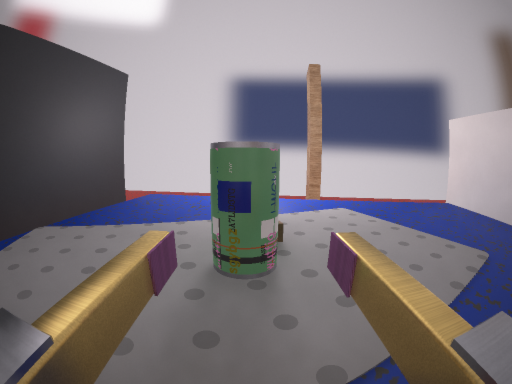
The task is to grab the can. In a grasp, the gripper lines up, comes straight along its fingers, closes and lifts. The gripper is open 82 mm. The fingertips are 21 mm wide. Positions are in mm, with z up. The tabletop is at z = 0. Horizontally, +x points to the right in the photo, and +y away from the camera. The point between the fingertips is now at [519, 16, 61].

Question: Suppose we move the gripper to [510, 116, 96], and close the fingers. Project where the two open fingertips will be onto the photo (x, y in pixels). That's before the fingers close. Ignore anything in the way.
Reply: [200, 171] and [289, 171]

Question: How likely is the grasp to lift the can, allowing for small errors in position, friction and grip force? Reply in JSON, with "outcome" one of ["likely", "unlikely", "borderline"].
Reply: {"outcome": "likely"}

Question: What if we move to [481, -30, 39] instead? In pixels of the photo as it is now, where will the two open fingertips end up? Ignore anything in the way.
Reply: [80, 318] and [257, 347]

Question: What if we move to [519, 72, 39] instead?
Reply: [201, 247] and [305, 248]
